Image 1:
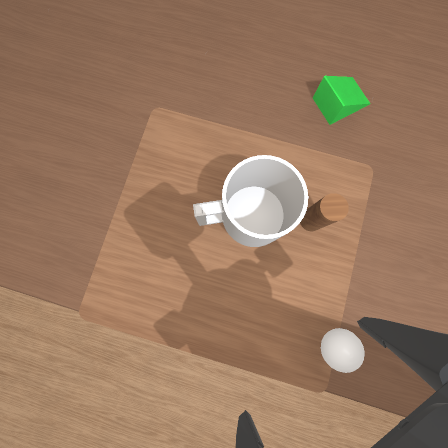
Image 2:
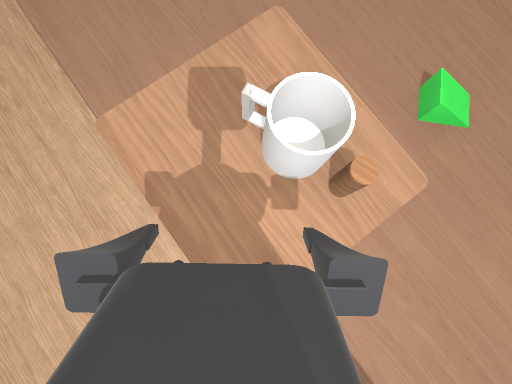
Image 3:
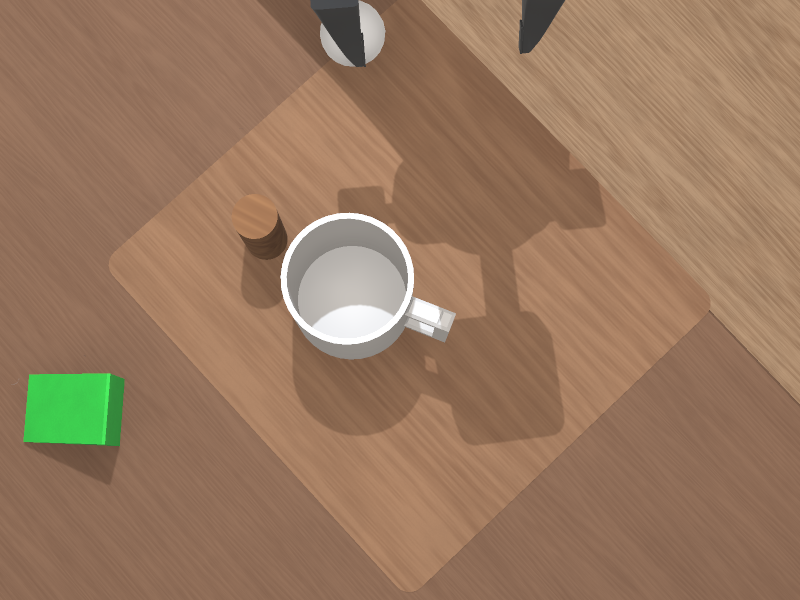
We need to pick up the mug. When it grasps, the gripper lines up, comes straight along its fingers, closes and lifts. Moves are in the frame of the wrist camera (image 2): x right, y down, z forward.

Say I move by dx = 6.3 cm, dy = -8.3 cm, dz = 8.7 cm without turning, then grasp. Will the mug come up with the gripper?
Yes

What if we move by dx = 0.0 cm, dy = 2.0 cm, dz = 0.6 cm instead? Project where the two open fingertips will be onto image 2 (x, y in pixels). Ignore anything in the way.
[161, 260] and [301, 263]

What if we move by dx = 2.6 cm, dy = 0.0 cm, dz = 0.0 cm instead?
[203, 228] and [347, 231]

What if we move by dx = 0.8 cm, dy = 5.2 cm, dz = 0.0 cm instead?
[172, 317] and [316, 319]

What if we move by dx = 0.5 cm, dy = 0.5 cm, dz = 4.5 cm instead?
[186, 228] and [300, 230]
